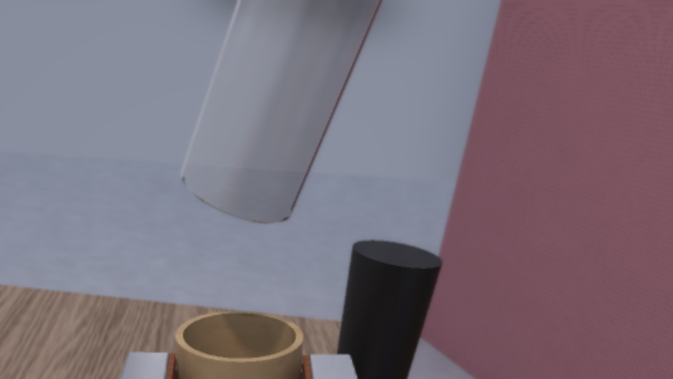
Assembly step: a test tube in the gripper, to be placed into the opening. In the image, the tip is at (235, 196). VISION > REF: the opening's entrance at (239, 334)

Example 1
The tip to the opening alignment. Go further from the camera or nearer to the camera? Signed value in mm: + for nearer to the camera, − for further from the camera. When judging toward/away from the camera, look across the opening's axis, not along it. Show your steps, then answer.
Tip at (235, 196), opening at (239, 334)
Gap along the axis ≈ 30.9 mm
Pushed straight in, it lands at (234, 330)
Its miss has a component of 3.4 px further from the camera
Scale that way ≈ 1.74 px/mm
Offset = 3.4 / 1.74 = 2.0 mm
Final answer: 2.0

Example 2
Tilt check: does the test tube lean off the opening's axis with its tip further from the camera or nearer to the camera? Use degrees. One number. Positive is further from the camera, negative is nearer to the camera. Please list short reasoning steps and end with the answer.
If it were straight, the test tube would be seen about 78° from end-on
It's seen about 70° from end-on
Its tail end leans 78 - 70 = 8° nearer to the camera, so its tip points further from the camera
Final answer: 8

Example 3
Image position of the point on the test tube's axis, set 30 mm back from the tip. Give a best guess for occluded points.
(288, 57)

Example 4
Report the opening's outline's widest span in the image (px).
113 px

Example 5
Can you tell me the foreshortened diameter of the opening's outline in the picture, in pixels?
45 px

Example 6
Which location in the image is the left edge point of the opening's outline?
(182, 333)

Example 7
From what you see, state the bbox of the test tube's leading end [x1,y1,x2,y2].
[184, 172, 283, 223]

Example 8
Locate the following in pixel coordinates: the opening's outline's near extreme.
(239, 358)

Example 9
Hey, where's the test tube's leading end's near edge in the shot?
(232, 216)

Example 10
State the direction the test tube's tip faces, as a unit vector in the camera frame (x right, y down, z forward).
[-0.34, 0.81, 0.48]

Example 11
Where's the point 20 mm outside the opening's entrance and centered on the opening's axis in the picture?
(240, 249)

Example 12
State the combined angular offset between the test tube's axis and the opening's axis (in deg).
21 degrees
